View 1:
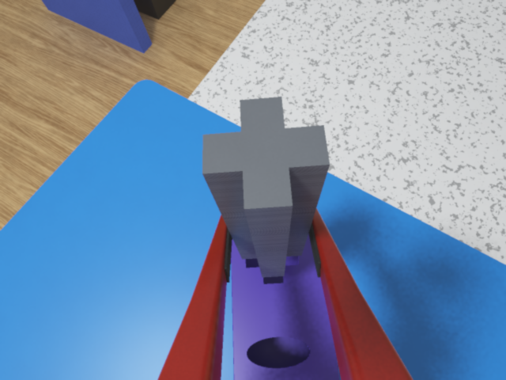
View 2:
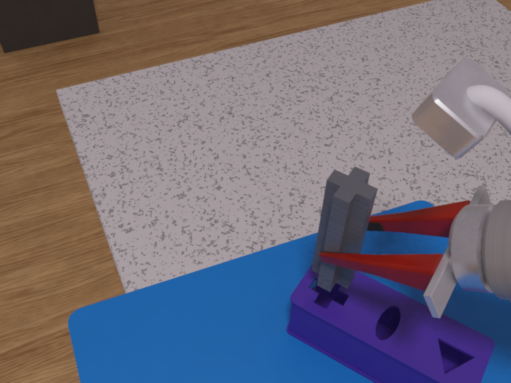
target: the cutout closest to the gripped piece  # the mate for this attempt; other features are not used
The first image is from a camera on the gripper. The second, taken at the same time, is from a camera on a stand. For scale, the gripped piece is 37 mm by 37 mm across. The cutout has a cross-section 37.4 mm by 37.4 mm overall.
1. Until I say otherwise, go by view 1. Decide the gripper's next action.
It's lined up and straight, so slide it straight in.
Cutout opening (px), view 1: (271,256)
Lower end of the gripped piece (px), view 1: (270,246)
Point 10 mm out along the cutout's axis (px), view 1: (271,253)
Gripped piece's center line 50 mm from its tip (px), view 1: (269,222)
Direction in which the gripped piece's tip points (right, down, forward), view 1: [0.07, 0.38, 0.92]
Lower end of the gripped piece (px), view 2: (332,274)
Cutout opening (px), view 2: (328,291)
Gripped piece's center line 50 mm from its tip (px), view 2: (339,241)
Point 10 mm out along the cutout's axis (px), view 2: (330,285)
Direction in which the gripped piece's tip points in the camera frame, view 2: [-0.02, 0.67, 0.74]
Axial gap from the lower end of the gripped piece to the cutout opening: 29.7 mm
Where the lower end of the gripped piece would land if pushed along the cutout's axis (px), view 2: (329,291)
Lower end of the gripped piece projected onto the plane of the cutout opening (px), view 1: (271,256)
